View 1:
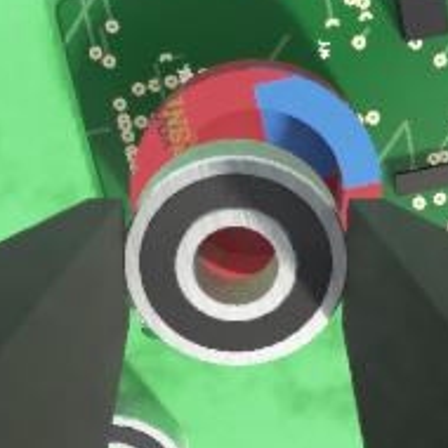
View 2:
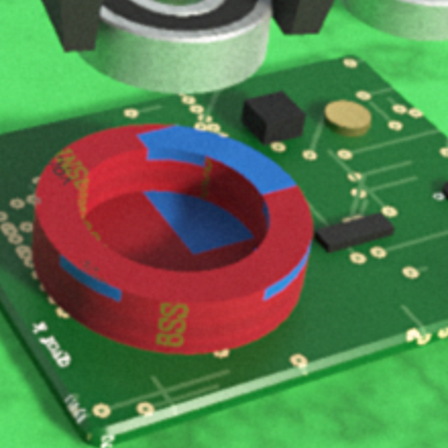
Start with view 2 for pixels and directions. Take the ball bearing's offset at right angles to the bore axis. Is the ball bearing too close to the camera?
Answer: No.
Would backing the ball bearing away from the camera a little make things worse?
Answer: Yes
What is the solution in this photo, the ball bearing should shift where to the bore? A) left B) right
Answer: B
